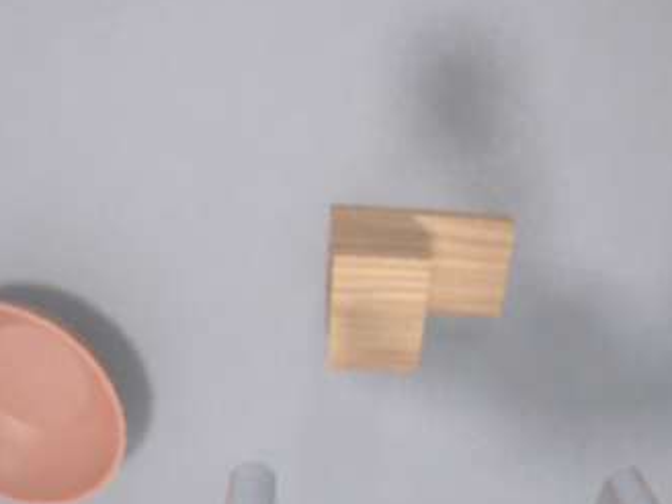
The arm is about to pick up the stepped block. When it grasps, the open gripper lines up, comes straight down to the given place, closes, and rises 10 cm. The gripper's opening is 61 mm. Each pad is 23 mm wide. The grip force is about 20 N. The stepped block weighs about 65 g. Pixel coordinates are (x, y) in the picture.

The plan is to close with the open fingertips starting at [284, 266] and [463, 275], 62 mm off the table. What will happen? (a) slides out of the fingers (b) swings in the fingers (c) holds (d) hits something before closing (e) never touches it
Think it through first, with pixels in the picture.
Way in: clear.
Between the pads: nothing. They close 3 mm short of it.
Answer: e
